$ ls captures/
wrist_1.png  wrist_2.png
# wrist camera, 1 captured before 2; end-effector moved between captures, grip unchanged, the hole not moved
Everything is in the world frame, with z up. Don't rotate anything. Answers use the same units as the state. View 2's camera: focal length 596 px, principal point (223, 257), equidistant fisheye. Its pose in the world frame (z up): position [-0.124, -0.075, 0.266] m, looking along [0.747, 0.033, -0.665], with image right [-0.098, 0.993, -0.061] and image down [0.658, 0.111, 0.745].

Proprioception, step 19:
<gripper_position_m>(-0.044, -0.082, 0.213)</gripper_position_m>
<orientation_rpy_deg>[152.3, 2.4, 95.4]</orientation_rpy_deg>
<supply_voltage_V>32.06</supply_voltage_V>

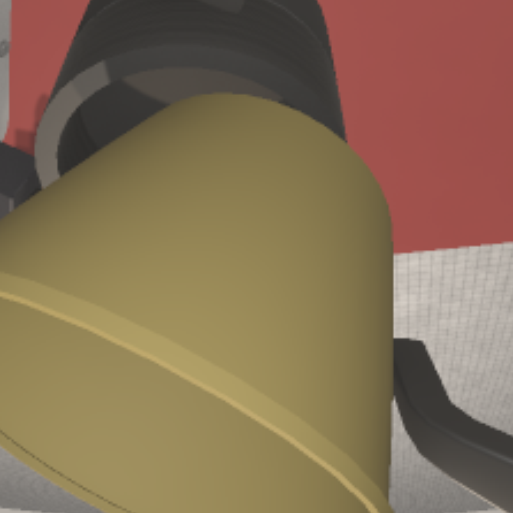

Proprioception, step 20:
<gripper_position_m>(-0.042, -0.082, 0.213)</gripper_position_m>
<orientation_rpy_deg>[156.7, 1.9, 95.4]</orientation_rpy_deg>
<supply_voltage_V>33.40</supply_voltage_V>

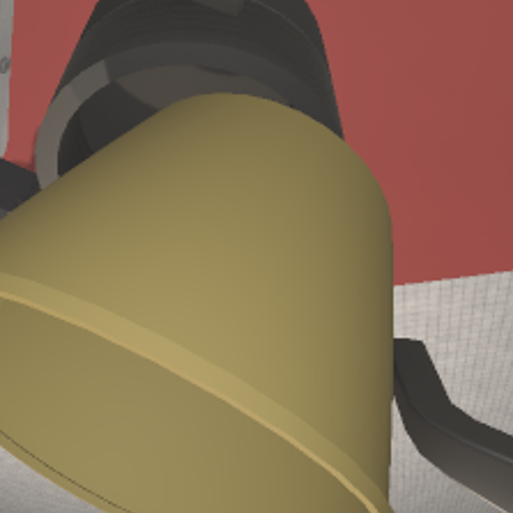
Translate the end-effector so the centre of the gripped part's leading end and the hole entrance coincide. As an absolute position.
(-0.040, -0.095, 0.204)
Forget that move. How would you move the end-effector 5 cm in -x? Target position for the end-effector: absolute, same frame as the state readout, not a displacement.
(-0.092, -0.082, 0.213)
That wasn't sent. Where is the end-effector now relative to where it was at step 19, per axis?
(0.002, 0.000, 0.000)
